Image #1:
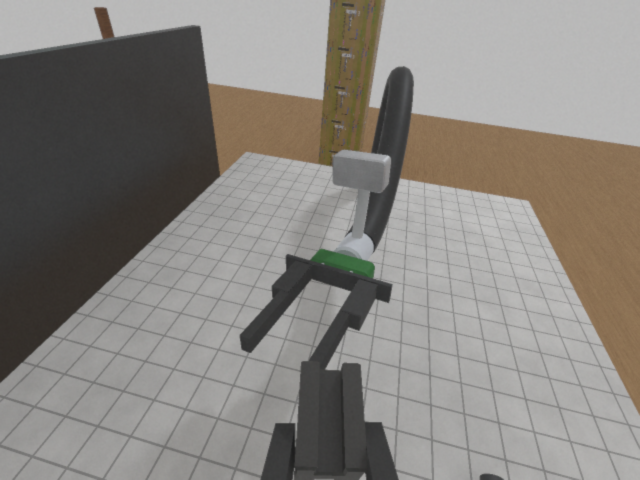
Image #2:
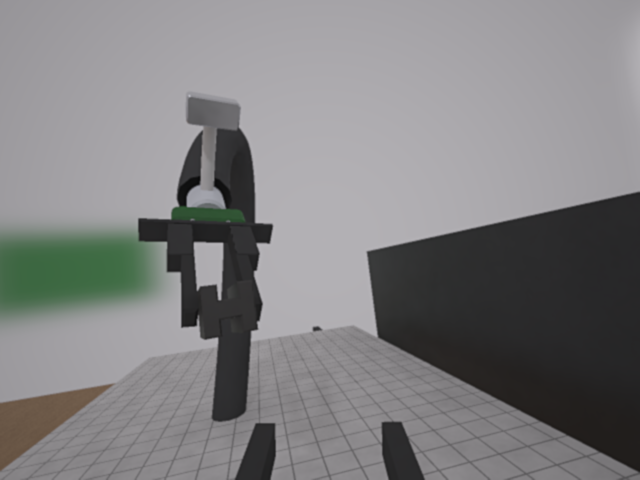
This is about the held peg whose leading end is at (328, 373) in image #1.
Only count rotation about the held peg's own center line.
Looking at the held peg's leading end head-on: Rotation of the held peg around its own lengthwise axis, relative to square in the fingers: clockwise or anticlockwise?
Anticlockwise

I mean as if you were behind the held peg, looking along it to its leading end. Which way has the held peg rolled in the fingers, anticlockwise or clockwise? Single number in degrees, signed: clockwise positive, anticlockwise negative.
5
